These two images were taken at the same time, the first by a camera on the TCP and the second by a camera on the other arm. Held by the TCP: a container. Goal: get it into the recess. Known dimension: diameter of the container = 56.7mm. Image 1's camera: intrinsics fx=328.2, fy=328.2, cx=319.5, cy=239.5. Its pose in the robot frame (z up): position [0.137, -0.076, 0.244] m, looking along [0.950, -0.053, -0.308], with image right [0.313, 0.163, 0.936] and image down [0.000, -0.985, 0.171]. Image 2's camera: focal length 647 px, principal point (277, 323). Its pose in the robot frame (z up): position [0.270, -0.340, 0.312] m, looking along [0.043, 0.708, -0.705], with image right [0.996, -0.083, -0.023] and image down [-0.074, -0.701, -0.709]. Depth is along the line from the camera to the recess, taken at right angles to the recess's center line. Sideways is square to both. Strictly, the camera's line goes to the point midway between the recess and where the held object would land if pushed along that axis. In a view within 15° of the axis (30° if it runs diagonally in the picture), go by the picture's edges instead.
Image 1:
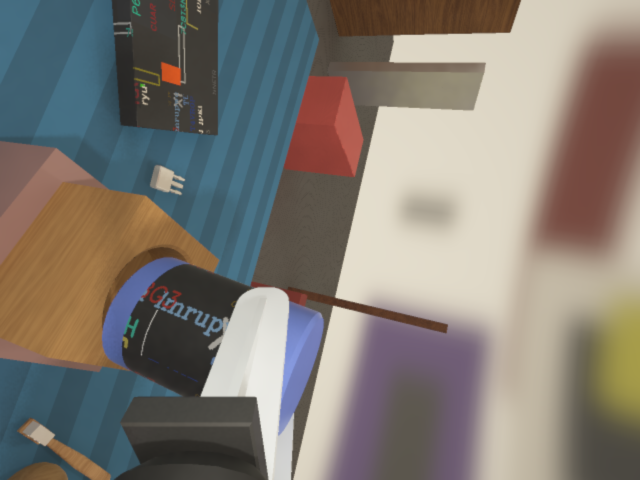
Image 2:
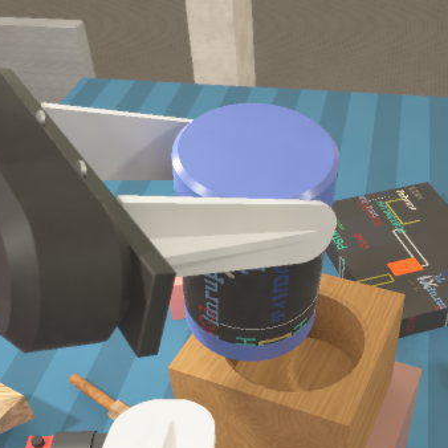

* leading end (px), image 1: (149, 308)
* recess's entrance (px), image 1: (157, 301)
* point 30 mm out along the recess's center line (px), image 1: (199, 313)
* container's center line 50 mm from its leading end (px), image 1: (233, 344)
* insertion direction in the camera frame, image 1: [-0.94, -0.17, 0.31]
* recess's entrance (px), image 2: (294, 334)
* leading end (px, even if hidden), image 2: (250, 310)
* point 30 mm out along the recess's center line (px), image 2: (294, 284)
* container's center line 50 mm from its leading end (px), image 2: (253, 227)
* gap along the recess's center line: 14.0 mm
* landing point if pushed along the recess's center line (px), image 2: (251, 333)
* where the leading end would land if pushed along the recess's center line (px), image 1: (128, 302)
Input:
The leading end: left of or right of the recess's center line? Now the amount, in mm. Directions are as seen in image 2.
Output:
left, 19.6 mm
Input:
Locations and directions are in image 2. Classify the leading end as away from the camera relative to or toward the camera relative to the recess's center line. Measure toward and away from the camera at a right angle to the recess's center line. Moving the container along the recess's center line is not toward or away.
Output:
away
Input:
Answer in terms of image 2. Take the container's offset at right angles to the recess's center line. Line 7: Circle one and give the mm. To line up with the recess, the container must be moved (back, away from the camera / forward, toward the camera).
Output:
Forward, toward the camera, 2.0 mm
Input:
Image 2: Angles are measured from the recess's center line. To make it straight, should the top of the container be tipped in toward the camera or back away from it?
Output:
It should be tipped 7 degrees back away from the camera.
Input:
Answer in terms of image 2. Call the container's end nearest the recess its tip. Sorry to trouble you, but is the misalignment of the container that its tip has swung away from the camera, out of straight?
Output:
Yes
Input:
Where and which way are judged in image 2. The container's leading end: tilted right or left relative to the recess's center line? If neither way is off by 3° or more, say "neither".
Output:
left
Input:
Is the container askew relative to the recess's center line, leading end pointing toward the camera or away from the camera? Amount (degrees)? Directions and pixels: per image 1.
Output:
toward, 7°
